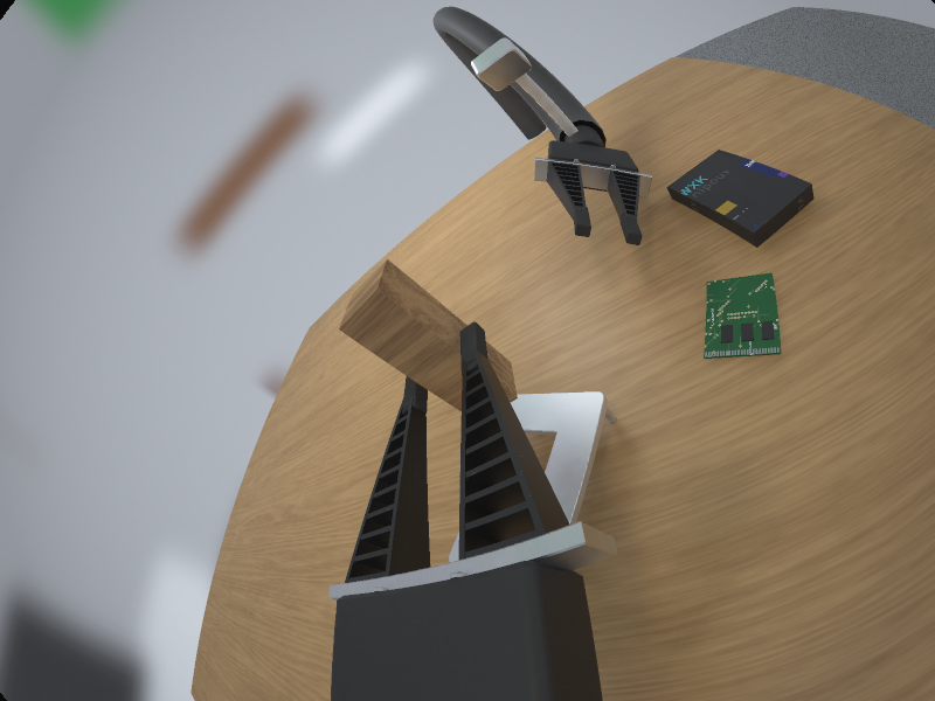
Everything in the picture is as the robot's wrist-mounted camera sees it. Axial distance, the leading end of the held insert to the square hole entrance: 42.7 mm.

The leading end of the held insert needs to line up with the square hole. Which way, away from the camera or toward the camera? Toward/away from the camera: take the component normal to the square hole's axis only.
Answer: Toward

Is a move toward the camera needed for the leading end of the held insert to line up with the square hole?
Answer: Yes

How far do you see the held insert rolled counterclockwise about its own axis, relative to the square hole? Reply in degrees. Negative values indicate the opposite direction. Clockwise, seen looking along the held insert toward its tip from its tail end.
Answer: 31

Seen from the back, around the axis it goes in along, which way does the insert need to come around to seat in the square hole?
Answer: Clockwise
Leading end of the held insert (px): (494, 391)
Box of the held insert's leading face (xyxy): [474, 362, 517, 422]
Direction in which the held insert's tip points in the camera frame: [0.67, 0.53, 0.52]
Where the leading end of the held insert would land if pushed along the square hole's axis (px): (535, 424)
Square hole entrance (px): (530, 452)
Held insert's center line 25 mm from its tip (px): (464, 369)

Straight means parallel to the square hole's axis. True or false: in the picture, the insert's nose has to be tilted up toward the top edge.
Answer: False

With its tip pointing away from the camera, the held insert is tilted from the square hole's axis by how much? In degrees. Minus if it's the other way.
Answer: -1
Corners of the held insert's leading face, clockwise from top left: (474, 386), (510, 362), (517, 398), (477, 422)
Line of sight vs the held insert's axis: 53 degrees
